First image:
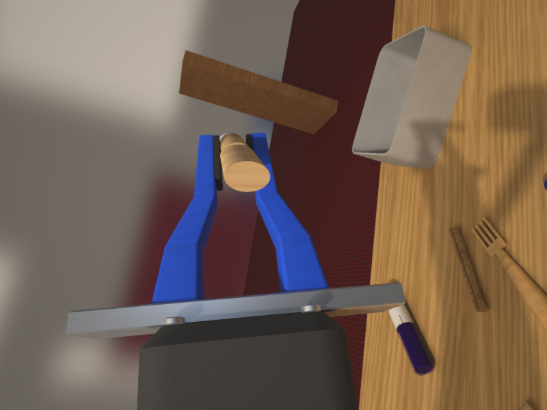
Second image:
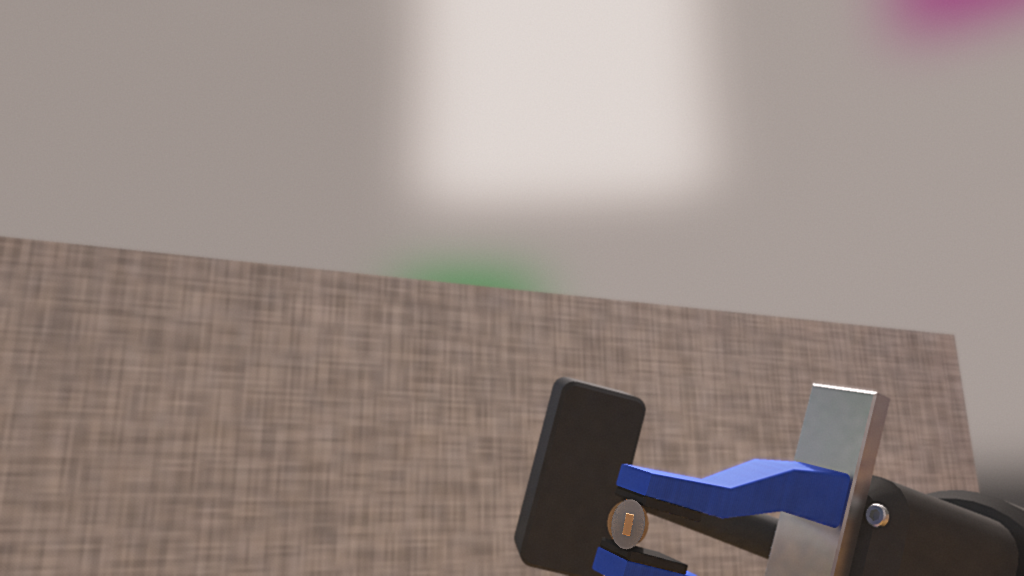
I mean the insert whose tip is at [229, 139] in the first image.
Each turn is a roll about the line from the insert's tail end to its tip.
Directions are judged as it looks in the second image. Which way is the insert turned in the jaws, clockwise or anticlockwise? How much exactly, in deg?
anticlockwise, 5.2°

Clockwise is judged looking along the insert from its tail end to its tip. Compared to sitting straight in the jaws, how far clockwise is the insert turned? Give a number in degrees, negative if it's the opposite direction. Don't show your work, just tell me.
5.2
